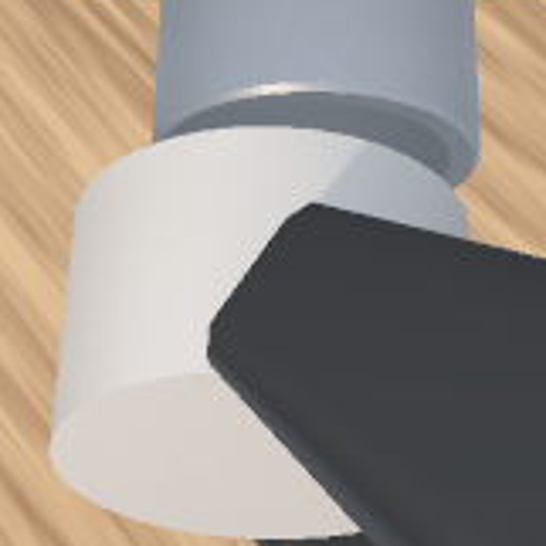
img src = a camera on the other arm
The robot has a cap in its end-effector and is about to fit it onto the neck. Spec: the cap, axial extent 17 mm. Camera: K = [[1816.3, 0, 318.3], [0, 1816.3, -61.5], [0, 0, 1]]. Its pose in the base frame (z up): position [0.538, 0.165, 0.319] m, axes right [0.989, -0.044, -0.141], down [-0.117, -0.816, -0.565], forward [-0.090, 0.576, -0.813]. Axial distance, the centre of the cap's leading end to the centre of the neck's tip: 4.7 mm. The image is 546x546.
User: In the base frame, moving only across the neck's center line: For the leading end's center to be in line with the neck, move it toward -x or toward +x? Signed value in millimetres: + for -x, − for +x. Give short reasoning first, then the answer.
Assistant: Move to the right ≈ 3.0 mm, along [0.99, -0.05, -0.16]
Move away from the viewer ≈ -1.0 mm, along [-0.16, 0.07, -0.98]
x: 3.0 × 0.99 + -1.0 × -0.16 = 3.1 mm
Answer: -3.1
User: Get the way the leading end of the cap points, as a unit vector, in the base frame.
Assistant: [0.05, 1.00, -0.06]
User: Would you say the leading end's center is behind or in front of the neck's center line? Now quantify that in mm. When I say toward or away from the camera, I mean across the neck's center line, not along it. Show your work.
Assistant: Leading end at [271, 228], neck at [315, 161]
Gap along the axis ≈ 4.7 mm
Pushed straight on, it lands at [273, 166]
Its miss has a component of 5.5 px away from the viewer
Scale that way ≈ 5.72 px/mm
Offset = 5.5 / 5.72 = 1.0 mm
Answer: behind, 1.0 mm
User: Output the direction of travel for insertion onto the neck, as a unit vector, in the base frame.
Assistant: [0.06, 1.00, 0.07]
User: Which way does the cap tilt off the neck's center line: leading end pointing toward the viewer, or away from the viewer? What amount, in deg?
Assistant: away, 7 degrees
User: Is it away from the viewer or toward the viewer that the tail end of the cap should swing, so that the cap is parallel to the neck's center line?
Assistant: away
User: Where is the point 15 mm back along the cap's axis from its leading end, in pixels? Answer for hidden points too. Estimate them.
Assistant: [265, 432]
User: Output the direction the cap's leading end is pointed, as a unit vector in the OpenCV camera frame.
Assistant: [0.01, -0.79, 0.62]
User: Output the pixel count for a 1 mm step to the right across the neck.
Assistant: 14.1
